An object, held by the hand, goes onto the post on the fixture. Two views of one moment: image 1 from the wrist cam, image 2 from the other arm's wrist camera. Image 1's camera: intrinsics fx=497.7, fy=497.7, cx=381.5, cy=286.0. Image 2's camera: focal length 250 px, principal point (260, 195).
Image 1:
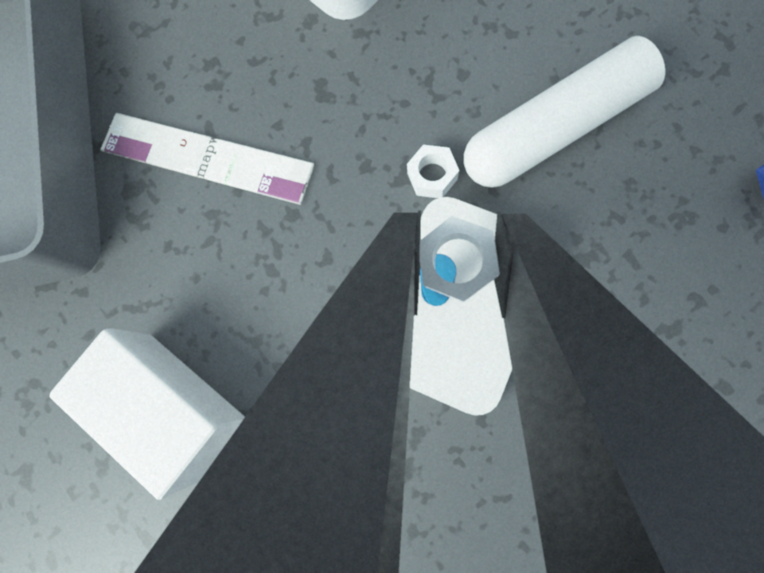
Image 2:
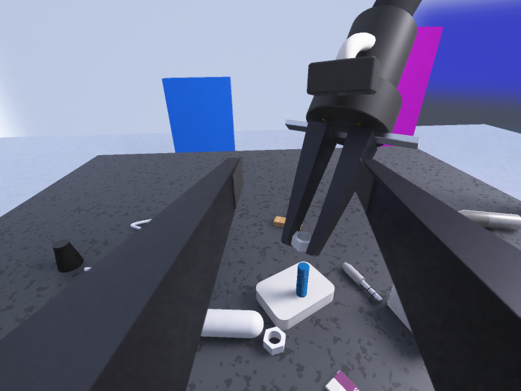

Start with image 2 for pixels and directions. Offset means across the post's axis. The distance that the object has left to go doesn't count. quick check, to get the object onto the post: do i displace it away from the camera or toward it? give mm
toward the camera, 4 mm
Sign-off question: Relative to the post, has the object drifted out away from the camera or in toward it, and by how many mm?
Out away from the camera, 4 mm
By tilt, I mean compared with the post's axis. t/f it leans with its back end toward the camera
false
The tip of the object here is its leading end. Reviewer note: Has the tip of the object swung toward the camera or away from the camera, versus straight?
The tip has swung 5° toward the camera.
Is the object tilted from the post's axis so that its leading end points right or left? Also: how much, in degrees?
Left, 7 degrees
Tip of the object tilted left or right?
Left
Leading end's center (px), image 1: (458, 262)
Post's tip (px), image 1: (438, 270)
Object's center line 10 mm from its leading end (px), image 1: (457, 258)
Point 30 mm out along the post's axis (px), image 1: (441, 246)
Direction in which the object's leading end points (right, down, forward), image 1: [0.16, 0.06, 0.99]
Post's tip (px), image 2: (303, 266)
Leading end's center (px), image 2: (301, 245)
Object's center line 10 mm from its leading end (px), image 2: (303, 237)
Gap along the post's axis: 22 mm
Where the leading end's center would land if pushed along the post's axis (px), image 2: (300, 262)
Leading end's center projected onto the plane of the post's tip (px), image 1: (453, 278)
